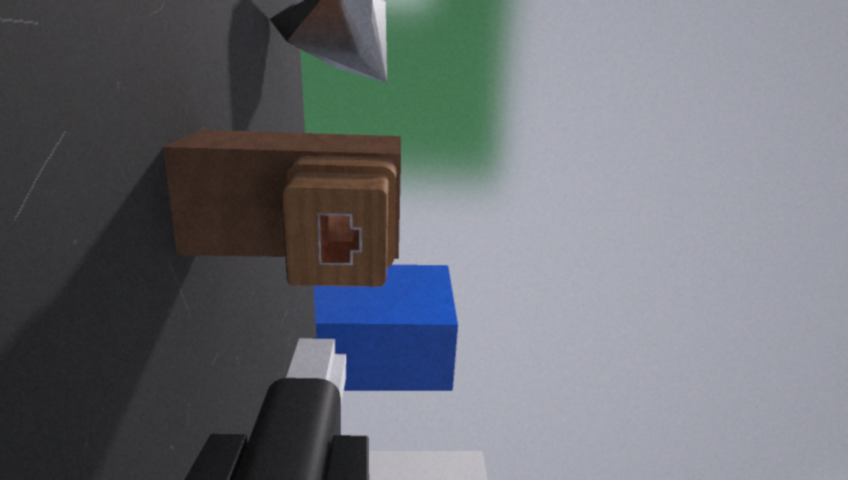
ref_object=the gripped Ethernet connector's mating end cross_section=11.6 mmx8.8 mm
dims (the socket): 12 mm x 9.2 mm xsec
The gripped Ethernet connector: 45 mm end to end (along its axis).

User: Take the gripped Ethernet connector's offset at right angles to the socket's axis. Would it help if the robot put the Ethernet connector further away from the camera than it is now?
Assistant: No
